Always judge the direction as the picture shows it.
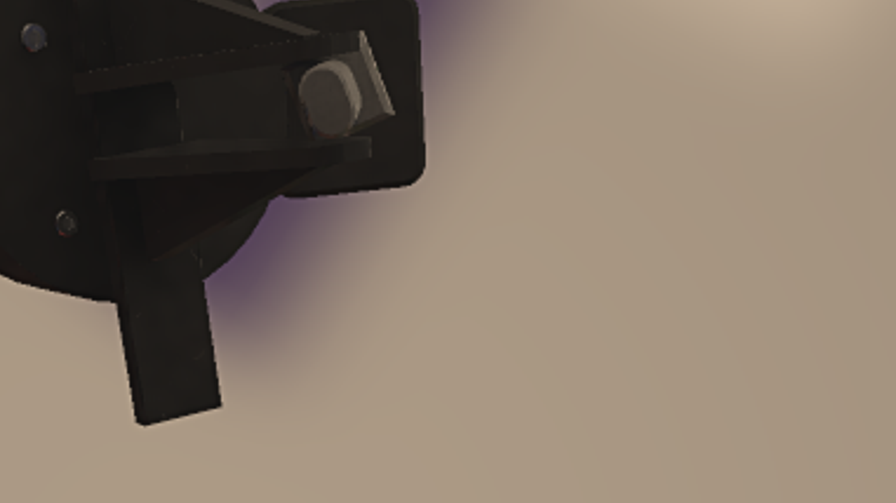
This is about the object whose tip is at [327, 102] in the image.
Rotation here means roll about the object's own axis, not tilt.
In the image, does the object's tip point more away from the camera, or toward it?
toward

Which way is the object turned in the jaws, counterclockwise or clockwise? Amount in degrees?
counterclockwise, 16°
